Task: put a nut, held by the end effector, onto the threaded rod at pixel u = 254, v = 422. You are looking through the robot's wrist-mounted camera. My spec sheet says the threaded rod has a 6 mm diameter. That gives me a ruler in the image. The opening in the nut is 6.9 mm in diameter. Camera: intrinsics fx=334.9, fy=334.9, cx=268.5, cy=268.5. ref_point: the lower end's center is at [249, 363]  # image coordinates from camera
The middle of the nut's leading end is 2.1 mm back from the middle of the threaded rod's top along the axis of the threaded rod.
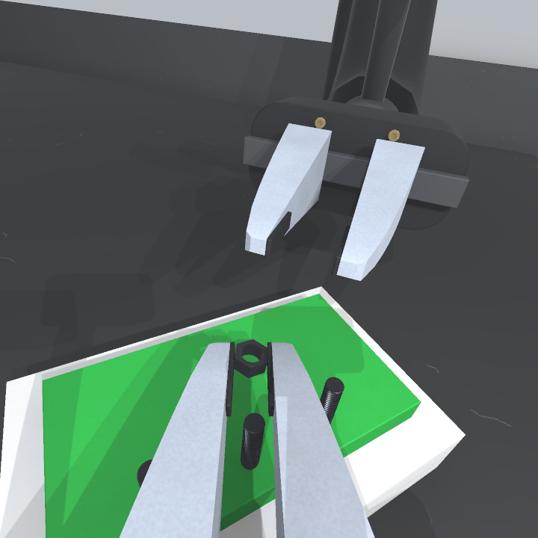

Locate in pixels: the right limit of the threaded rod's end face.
[265, 423]

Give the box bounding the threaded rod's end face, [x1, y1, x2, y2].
[244, 412, 265, 433]

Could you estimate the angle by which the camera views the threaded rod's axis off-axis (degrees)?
29

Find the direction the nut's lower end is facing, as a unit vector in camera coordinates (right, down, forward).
[-0.18, 0.79, 0.58]

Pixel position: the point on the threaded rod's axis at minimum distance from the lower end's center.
[255, 418]

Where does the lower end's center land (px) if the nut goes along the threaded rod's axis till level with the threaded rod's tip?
[249, 367]

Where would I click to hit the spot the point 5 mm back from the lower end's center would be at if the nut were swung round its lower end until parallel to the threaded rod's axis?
[250, 353]

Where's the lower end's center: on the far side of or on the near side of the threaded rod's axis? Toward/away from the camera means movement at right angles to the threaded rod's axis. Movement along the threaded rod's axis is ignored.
far side

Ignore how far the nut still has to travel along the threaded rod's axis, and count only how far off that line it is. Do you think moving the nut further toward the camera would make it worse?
No

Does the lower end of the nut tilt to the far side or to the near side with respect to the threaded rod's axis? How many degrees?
1° to the near side
